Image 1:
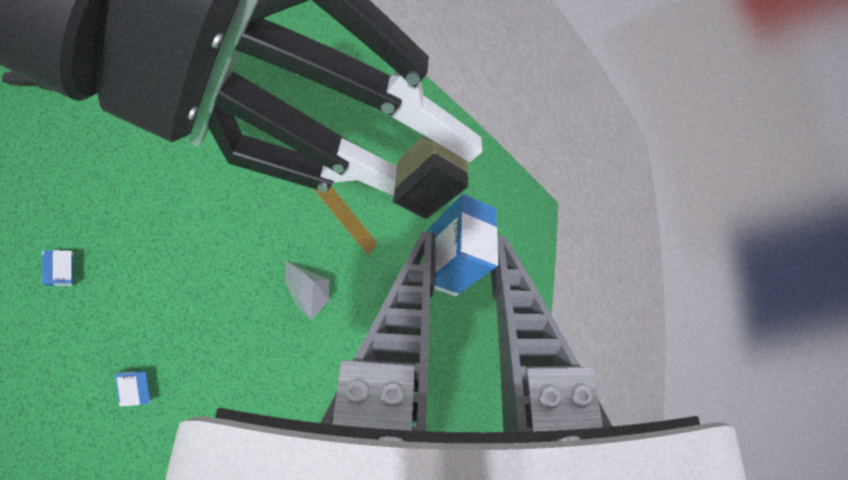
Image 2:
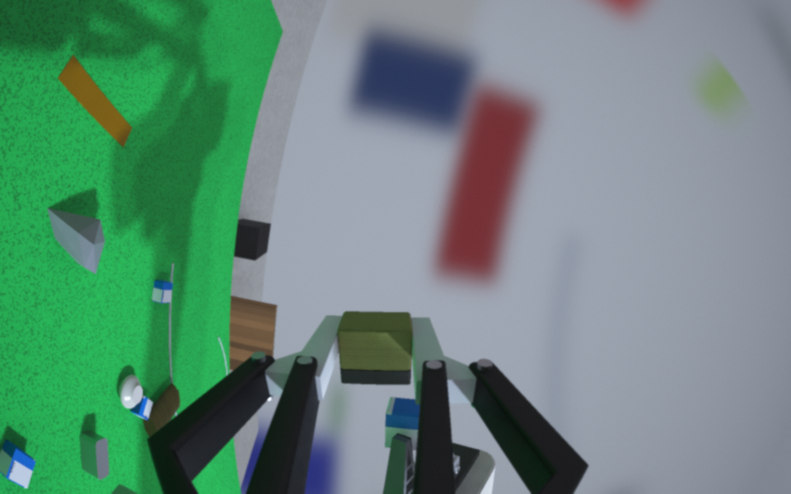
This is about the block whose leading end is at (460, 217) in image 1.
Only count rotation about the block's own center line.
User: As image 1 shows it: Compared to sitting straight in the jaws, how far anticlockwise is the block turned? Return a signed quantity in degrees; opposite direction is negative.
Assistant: -27
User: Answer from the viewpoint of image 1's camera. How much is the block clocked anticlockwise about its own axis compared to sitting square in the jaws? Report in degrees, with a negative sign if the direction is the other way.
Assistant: -27
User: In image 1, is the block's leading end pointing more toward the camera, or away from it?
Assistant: away
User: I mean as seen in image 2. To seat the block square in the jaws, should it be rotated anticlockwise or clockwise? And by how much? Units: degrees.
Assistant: 27 deg clockwise
